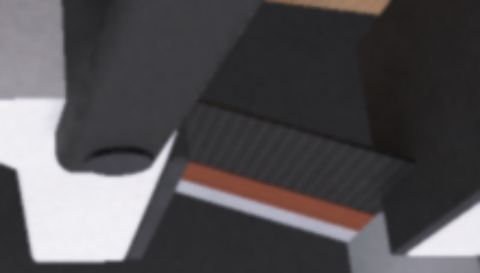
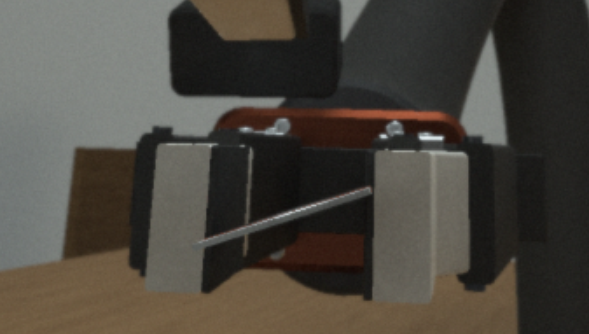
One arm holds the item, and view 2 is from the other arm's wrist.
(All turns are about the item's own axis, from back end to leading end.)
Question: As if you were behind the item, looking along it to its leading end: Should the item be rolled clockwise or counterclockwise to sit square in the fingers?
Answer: Counterclockwise
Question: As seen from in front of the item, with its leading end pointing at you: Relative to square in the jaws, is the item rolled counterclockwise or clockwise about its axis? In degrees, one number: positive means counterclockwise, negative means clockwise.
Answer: 19
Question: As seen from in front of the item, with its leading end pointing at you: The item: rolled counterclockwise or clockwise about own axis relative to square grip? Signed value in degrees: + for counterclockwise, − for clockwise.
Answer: 19
